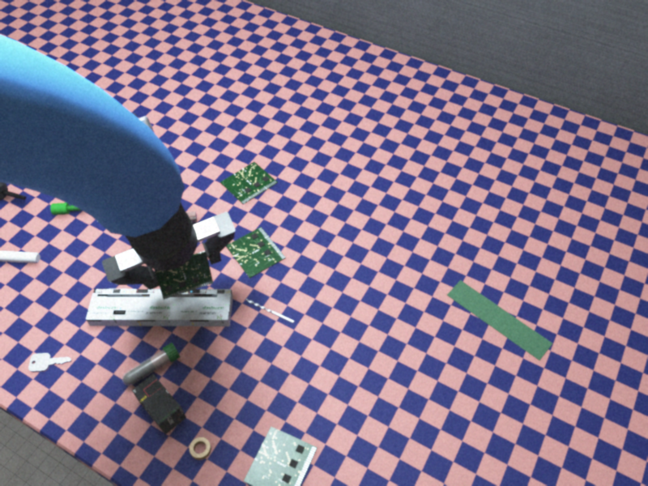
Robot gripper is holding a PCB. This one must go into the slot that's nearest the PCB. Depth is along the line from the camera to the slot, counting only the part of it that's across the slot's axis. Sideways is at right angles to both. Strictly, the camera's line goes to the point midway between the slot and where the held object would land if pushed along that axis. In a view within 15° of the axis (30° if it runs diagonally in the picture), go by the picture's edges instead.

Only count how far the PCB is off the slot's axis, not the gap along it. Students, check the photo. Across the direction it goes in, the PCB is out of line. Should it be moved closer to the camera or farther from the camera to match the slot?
Closer
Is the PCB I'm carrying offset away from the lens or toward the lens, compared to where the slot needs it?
It's offset away from the lens.
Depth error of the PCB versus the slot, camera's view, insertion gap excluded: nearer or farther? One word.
farther
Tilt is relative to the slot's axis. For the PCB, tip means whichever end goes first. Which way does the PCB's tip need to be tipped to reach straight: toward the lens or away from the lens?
Away from the lens, by 10°.
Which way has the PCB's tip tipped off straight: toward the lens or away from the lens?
Toward the lens, by 10°.
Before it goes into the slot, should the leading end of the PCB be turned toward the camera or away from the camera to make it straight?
away
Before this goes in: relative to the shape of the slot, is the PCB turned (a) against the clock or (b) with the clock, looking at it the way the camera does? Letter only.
a
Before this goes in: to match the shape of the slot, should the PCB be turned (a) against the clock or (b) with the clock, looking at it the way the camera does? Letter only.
b
